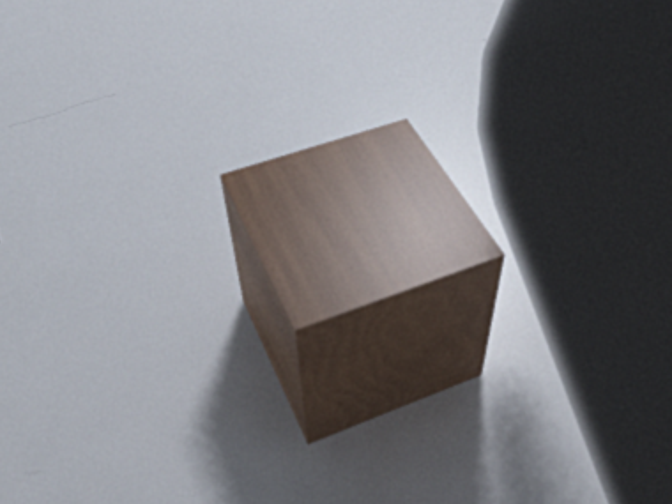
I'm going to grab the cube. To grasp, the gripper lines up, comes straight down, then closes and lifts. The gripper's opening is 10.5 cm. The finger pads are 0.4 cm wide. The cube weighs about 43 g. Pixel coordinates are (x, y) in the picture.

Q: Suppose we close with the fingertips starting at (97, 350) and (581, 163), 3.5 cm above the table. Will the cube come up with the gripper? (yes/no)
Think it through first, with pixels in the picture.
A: Way in: clear.
The fingers overlap it by 0.7 cm from their tips.
Width at the pads: 4.1 cm
Once gripped, the pads press on it head-on.
Weight: about 43 g
Center of mass: (357, 280), 0.4 cm horizontally from the middle of where it's gripped
The pads can hold that.
Answer: yes
